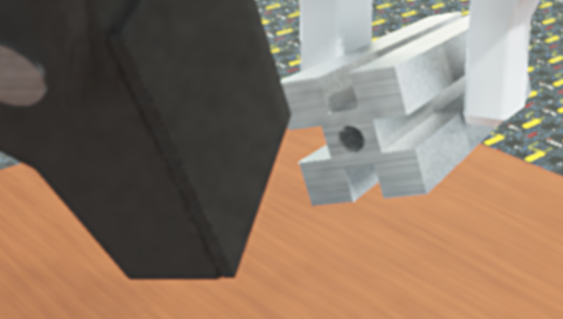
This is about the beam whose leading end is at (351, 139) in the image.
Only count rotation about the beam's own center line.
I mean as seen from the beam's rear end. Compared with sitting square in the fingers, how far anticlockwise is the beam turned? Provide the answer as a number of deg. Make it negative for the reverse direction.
-15
